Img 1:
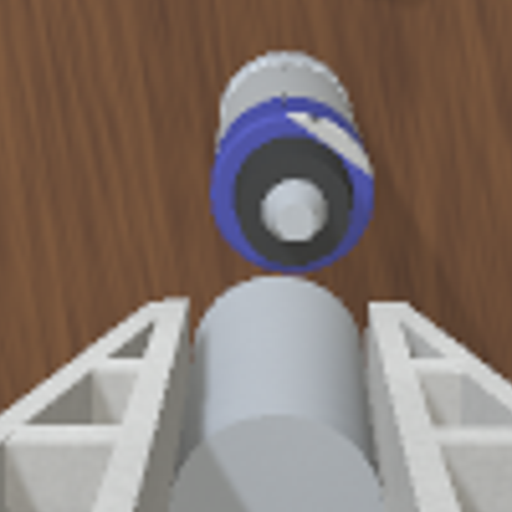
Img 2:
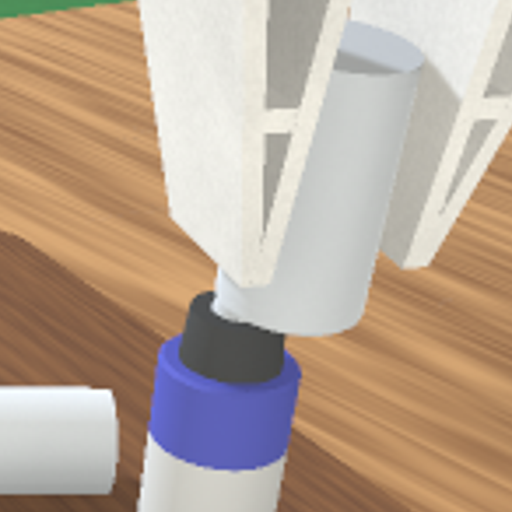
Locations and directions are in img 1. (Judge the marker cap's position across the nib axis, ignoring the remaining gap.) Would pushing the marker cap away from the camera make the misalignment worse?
Yes
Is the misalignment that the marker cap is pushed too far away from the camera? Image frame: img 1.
Yes
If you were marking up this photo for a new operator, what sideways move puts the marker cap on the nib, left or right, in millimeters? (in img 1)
Right, 2.9 mm
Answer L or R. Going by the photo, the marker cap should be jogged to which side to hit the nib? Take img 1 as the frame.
R
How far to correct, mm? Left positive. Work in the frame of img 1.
-2.9 mm
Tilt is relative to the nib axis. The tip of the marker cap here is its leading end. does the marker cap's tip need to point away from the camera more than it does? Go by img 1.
yes
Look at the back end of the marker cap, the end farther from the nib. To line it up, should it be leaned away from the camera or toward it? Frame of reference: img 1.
Toward it
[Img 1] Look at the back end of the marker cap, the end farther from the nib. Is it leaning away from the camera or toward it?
Away
